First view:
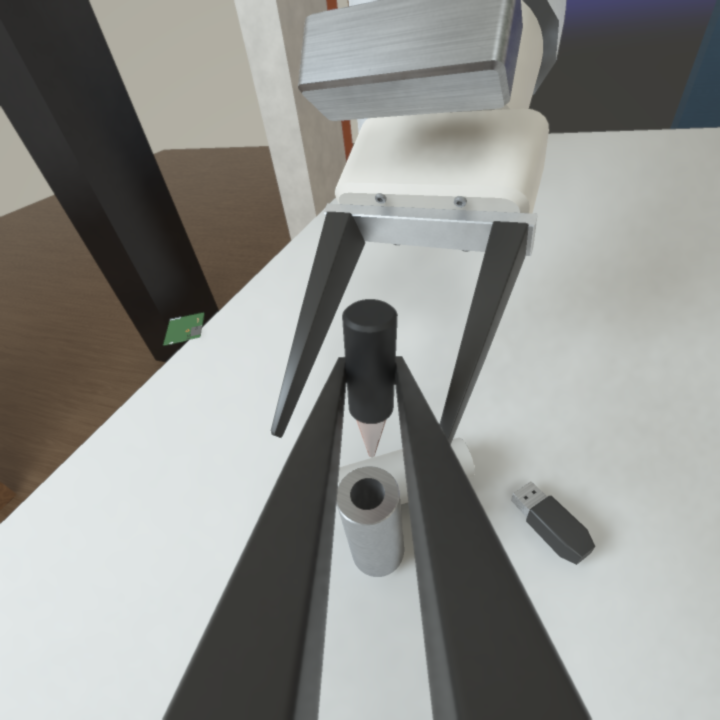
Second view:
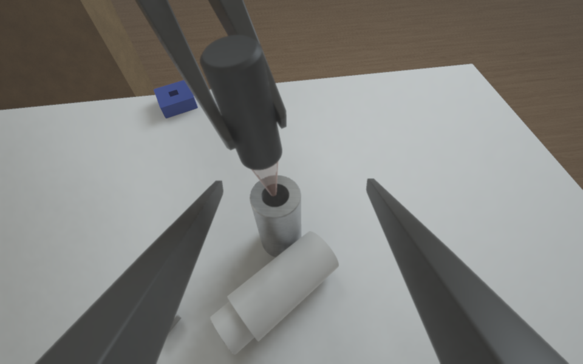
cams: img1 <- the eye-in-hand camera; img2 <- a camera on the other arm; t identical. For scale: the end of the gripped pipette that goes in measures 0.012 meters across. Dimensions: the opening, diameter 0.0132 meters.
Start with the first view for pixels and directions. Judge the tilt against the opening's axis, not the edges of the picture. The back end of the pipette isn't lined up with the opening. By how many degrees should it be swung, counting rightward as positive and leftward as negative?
-4.7°
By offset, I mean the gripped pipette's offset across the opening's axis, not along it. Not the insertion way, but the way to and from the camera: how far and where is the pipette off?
7.1 mm too far from the camera
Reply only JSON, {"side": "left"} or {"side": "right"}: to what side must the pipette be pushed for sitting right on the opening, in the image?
{"side": "left"}
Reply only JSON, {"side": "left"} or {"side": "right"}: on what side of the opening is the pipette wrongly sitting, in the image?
{"side": "right"}
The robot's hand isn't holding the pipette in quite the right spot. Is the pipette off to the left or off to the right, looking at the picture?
It's off to the right.
